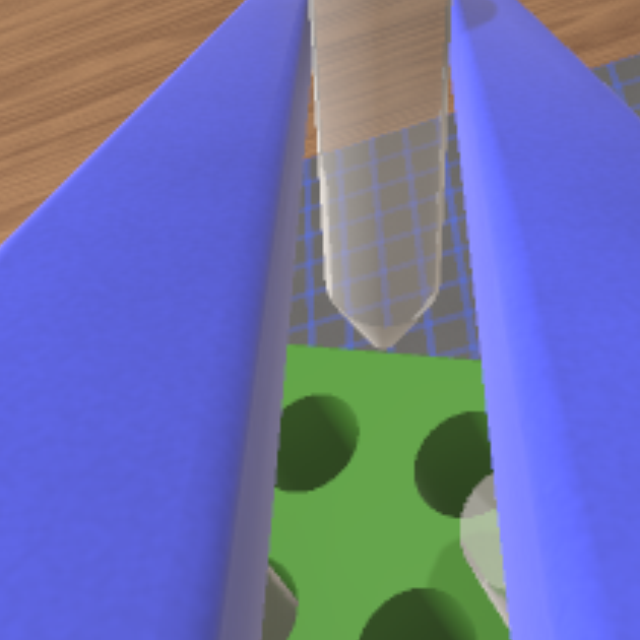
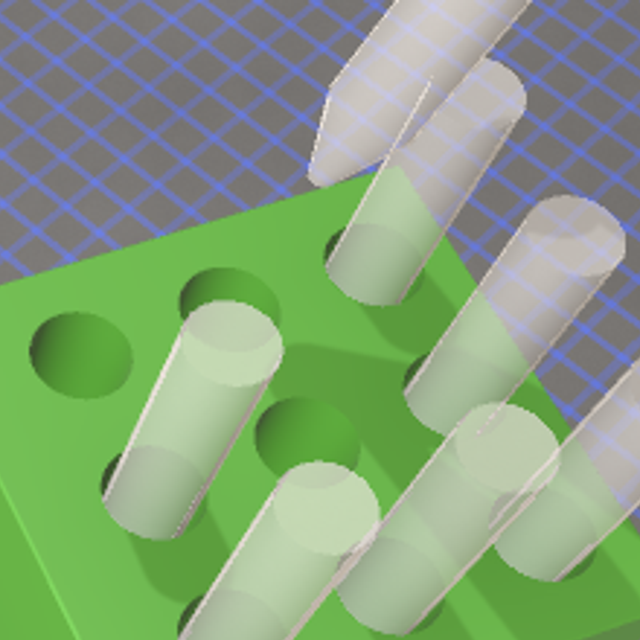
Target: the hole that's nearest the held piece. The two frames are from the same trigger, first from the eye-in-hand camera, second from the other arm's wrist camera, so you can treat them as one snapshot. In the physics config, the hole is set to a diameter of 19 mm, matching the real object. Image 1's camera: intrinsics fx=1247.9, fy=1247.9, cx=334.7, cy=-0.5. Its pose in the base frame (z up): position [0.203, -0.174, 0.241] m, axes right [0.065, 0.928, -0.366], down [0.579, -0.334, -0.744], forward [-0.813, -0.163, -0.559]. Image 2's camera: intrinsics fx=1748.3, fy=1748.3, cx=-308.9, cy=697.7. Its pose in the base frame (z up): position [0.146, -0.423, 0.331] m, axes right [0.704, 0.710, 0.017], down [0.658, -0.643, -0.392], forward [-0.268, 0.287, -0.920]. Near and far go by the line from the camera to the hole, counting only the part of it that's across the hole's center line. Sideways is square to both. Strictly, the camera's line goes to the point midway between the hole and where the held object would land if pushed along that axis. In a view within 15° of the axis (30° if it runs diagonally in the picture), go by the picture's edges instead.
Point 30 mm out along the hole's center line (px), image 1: (407, 355)

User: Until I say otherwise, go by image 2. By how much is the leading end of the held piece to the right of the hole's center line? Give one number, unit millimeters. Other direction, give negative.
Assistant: +3.3

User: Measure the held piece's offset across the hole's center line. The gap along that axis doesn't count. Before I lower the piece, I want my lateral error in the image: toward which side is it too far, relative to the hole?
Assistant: The right.

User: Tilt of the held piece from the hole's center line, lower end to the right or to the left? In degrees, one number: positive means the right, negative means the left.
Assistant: -11

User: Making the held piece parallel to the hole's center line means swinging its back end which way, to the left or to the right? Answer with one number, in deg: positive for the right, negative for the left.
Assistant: -11
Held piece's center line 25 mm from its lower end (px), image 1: (382, 226)
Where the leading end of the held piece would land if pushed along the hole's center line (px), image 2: (243, 323)
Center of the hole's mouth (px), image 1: (468, 462)

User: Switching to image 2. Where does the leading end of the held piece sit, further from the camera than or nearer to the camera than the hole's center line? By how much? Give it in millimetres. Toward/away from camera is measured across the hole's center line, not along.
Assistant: 1.7 mm nearer

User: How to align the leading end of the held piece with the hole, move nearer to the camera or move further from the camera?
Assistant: Further
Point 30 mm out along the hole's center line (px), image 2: (282, 203)
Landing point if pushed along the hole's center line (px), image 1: (468, 483)
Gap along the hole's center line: 39.9 mm
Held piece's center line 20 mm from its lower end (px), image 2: (396, 82)
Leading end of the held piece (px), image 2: (317, 179)
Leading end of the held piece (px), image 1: (383, 336)

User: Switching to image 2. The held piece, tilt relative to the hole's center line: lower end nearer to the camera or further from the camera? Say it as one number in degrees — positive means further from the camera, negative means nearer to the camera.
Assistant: -17
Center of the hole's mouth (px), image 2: (229, 309)
